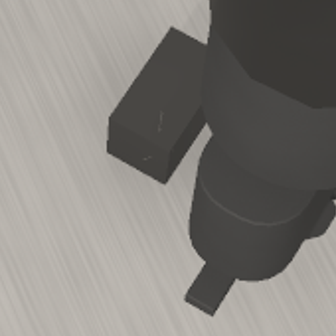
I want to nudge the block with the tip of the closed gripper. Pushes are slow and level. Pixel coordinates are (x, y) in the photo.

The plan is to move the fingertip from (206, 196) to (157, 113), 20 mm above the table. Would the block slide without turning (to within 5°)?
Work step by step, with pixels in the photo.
In the photo, it goes mostly up.
The center of mass is at (168, 105). Projected to the push's height, it's at (169, 98).
The push's line passes left of the center of mass.
Pushing up, left of the center of mass, turns it clockwise.
Answer: No
